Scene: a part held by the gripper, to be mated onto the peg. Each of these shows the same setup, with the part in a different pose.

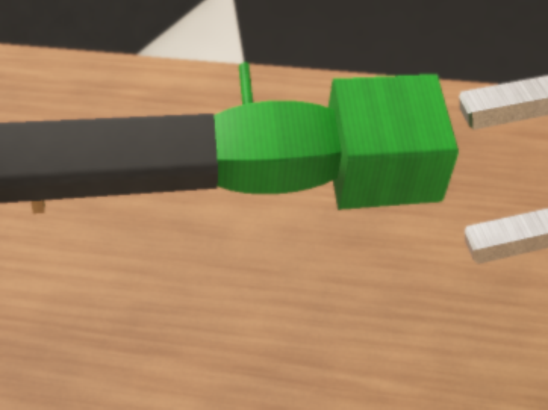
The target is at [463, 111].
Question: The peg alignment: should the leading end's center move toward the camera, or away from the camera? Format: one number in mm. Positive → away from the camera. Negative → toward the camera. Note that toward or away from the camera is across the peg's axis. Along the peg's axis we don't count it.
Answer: -1.7
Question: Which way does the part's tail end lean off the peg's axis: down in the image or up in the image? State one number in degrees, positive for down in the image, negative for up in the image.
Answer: -8
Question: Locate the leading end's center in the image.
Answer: [440, 137]

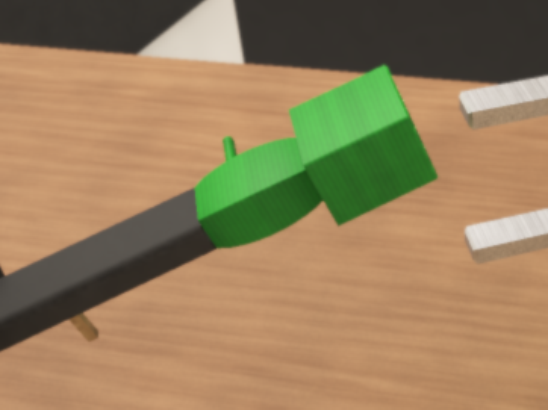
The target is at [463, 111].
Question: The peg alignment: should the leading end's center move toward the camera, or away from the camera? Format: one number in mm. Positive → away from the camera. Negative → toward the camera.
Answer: +0.1
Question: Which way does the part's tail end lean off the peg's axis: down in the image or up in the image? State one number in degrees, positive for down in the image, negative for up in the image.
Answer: +15
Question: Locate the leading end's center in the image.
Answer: [412, 120]

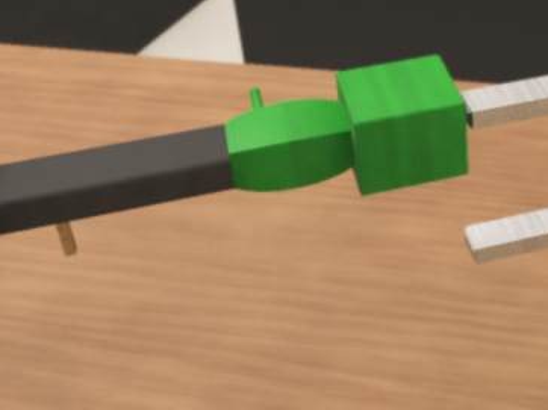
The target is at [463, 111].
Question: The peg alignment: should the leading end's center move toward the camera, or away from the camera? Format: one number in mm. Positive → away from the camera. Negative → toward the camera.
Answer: 0.0
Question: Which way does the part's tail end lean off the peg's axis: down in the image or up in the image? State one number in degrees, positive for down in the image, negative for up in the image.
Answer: 0
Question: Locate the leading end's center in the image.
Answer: [453, 113]

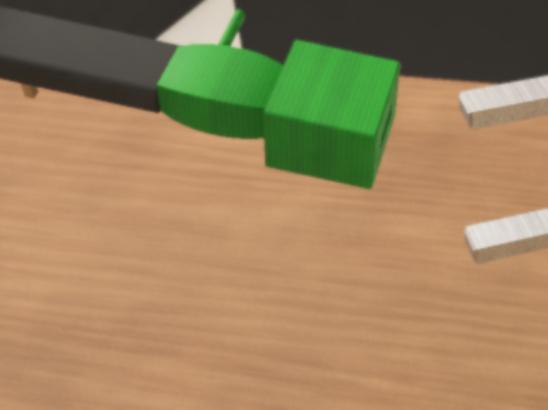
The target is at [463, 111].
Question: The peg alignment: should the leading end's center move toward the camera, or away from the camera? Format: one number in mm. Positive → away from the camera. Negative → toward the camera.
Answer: 0.0
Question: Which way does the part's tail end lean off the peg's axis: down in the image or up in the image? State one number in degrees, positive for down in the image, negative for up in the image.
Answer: -23
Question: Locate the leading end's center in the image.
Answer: [386, 125]

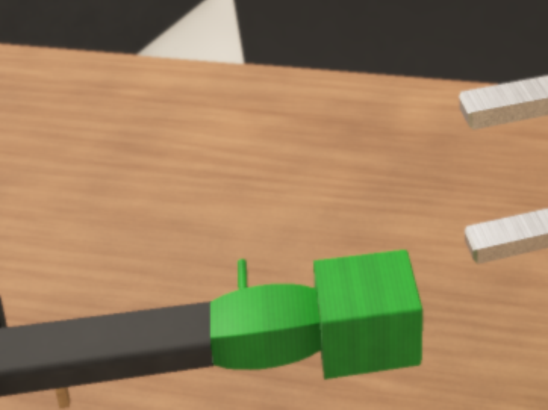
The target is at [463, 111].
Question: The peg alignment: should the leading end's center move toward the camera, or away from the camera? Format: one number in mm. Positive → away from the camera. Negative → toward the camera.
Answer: -21.2
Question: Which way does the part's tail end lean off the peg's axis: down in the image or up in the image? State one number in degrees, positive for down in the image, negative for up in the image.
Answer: -6
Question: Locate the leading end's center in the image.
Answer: [414, 305]

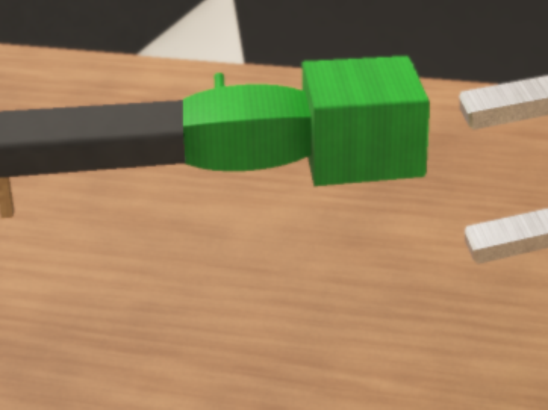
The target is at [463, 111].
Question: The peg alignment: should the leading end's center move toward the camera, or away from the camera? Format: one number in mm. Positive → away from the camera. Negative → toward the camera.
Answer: +1.0
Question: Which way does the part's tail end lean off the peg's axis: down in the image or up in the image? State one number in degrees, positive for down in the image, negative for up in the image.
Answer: -7
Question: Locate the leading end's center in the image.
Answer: [417, 115]

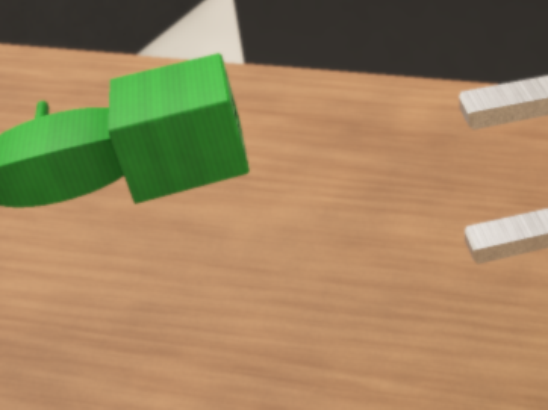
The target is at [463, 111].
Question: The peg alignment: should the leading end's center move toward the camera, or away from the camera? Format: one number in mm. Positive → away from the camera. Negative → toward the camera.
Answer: -2.2
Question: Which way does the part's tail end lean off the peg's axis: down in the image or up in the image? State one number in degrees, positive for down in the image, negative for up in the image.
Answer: +4
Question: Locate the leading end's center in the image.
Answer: [235, 111]
